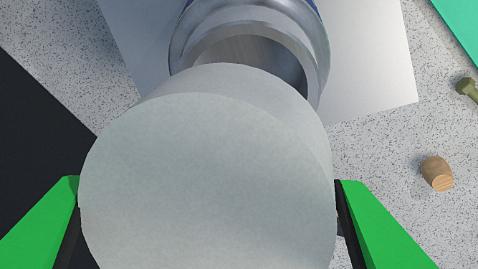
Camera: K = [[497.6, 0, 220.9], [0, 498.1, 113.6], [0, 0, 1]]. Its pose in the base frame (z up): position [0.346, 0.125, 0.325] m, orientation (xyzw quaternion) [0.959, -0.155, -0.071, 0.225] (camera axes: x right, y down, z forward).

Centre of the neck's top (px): [246, 92]
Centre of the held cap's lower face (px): [226, 164]
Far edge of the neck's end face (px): [241, 152]
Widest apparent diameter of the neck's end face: 141 px
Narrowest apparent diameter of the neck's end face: 128 px
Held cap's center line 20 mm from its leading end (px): [211, 197]
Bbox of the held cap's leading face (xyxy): [128, 62, 332, 255]
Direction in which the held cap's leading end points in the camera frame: [0.18, -0.29, 0.94]
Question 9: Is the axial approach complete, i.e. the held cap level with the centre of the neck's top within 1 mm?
No
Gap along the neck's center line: 43 mm
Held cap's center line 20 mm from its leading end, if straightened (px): [221, 210]
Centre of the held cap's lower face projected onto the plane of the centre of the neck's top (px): [233, 97]
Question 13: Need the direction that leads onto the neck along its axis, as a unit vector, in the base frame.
[0.00, 0.00, -1.00]
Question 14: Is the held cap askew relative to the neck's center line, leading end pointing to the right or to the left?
Right
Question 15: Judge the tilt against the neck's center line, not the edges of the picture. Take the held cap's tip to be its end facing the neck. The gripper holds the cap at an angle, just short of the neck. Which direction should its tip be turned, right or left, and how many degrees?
Left, 7.2 degrees
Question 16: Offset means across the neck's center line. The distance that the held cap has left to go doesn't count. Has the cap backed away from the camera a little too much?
Yes
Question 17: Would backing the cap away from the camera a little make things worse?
Yes
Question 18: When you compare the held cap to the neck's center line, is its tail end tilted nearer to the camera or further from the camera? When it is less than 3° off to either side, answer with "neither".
Nearer
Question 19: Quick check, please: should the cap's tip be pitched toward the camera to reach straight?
Yes
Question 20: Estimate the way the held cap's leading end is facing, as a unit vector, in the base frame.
[0.05, -0.20, -0.98]
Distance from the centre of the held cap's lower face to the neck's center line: 5 mm
